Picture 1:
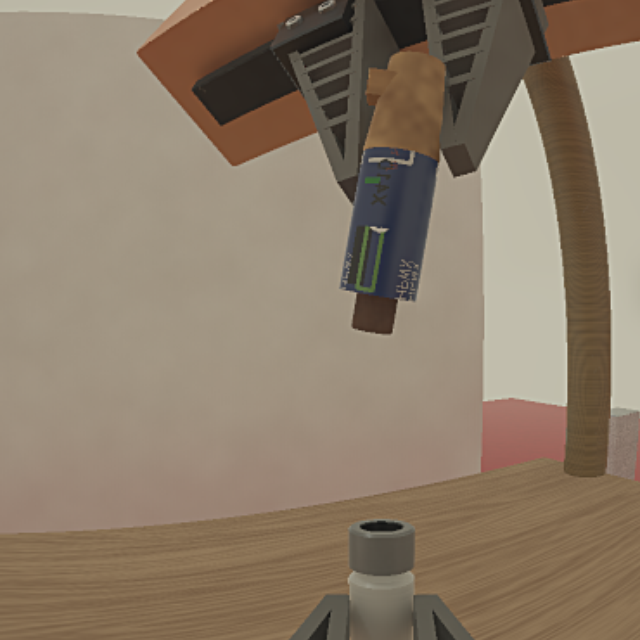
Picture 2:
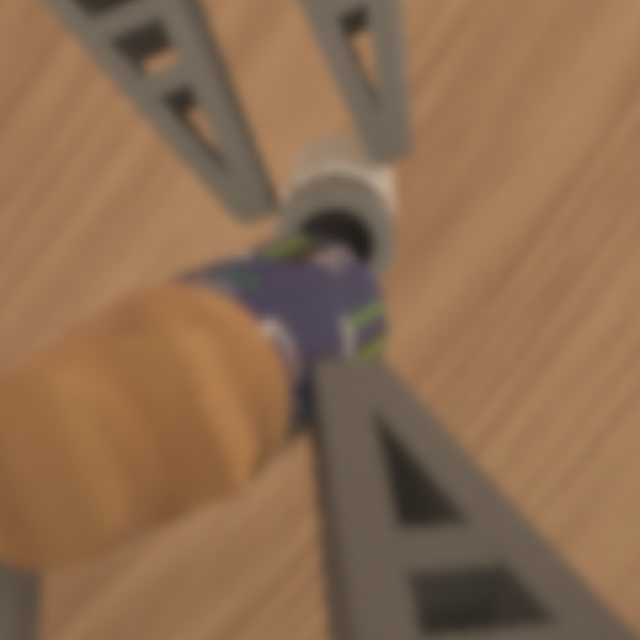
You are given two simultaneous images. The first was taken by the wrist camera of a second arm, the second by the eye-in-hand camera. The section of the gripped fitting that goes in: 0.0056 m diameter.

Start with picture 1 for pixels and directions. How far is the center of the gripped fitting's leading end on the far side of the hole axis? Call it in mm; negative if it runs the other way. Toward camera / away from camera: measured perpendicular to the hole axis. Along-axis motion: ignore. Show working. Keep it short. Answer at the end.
Picture 1: tip at (371, 330), hole at (381, 526)
Picture 2: tip at (321, 310), hole at (334, 246)
Let g be the gap along the axis, d the offset away from picture 1's camera, and s the offset to the right in picture 1
s ≈ -1.4 mm
In picture 1 it looks 25.6 mm out along the axis: 0.97 g + 0.26 d = 25.6
In picture 2 it looks 3.9 mm out along the axis: 0.27 g + 0.84 d + 0.47 s = 3.9
Solving: g = 27.3 mm, d = -3.3 mm
Final answer: -3.3
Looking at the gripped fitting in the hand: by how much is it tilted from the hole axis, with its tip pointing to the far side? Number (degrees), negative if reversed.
+13
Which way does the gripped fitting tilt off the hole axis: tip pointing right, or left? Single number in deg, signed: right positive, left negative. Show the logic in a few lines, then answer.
Tip at (371, 330)
30 mm back along its center line: (408, 116)
If it were straight, that would be at (372, 132)
The difference has a component of 34.6 px right
At about 6.96 px/mm, that's 34.6 / 6.96 = 5.0 mm
Its rear end leans asin(5.0 / 30) = 10° that way, so its tip points left
Final answer: -10
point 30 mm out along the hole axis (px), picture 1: (381, 315)
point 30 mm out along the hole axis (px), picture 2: (322, 379)
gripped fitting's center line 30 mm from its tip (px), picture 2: (120, 425)
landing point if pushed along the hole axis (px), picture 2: (332, 202)
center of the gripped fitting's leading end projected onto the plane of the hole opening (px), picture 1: (371, 532)
